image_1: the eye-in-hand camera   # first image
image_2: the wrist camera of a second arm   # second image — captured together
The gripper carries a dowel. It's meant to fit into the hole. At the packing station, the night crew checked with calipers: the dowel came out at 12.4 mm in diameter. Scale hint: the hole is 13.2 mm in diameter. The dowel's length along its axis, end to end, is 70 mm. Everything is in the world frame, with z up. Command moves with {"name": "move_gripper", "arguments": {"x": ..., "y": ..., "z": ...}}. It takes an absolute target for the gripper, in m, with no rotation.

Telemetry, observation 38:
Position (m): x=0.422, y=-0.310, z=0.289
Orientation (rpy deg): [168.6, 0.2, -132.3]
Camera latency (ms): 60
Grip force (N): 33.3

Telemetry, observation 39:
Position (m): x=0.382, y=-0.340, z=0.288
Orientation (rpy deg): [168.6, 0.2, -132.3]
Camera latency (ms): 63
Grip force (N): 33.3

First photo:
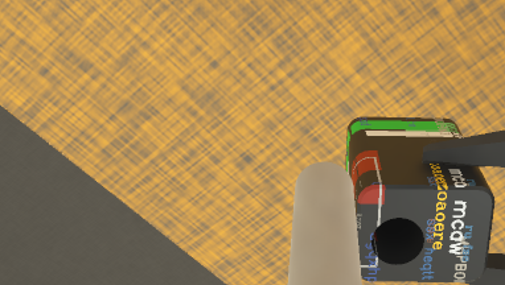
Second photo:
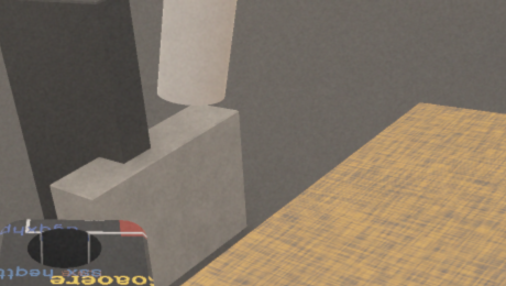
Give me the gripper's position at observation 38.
x=0.422, y=-0.310, z=0.289
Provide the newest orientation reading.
[168.6, 0.2, -132.3]
